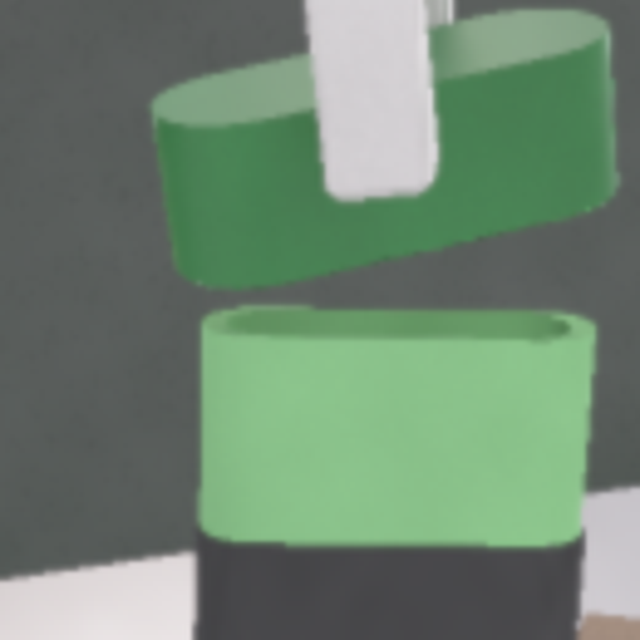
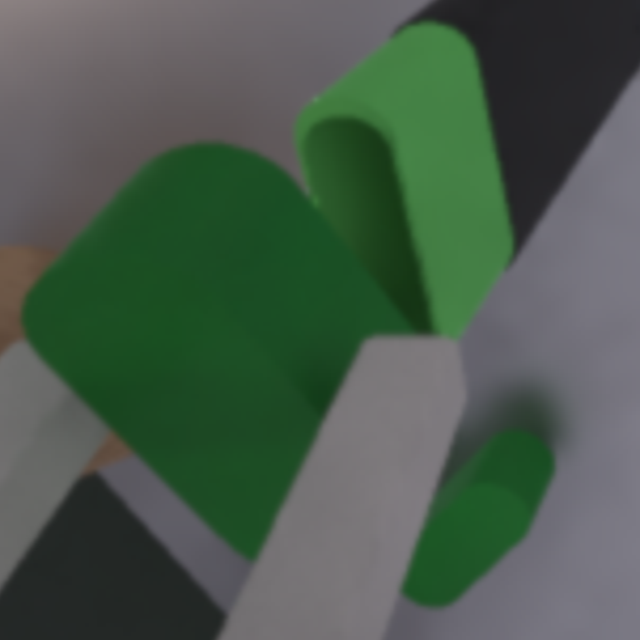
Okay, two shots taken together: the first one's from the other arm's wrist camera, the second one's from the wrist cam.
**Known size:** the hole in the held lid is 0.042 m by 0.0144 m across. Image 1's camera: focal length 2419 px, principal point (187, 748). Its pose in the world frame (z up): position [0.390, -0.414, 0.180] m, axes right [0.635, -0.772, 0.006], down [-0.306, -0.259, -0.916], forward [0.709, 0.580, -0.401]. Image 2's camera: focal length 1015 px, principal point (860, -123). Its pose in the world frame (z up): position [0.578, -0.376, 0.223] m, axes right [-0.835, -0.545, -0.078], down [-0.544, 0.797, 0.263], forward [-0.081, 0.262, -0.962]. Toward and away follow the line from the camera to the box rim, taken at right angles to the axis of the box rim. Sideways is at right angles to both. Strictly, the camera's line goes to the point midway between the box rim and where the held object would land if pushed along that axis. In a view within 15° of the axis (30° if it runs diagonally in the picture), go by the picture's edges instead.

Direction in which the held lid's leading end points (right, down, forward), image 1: [0.14, 0.85, 0.50]
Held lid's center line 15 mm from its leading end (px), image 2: (230, 416)
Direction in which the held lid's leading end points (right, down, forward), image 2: [-0.05, -0.39, 0.92]
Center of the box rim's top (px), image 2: (370, 246)
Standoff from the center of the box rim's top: 0.94 cm
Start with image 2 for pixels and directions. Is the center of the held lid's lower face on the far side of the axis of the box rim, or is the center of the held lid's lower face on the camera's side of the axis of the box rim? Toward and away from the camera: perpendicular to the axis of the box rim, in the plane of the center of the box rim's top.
Far side
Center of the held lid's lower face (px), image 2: (298, 300)
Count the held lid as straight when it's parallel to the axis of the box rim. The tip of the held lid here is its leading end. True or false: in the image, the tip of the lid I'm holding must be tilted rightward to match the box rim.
True
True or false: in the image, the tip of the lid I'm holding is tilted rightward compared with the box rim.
False
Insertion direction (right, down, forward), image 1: [-0.01, 0.92, 0.40]
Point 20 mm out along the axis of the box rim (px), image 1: (406, 125)
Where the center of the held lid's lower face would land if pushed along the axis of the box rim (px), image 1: (393, 316)
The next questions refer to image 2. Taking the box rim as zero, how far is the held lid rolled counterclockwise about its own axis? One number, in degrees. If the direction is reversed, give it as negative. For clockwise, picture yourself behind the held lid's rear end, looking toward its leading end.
16
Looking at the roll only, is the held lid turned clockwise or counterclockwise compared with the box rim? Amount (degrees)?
Counterclockwise, 16 deg
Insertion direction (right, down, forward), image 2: [0.08, -0.26, 0.96]
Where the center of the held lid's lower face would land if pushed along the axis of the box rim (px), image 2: (345, 249)
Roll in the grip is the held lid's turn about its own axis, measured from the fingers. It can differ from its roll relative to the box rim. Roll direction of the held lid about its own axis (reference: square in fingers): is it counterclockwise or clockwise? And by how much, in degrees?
Counterclockwise, 24 deg
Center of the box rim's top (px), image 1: (398, 324)
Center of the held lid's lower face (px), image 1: (396, 225)
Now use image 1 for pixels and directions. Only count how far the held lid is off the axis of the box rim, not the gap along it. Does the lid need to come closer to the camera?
Yes.
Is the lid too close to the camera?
No.
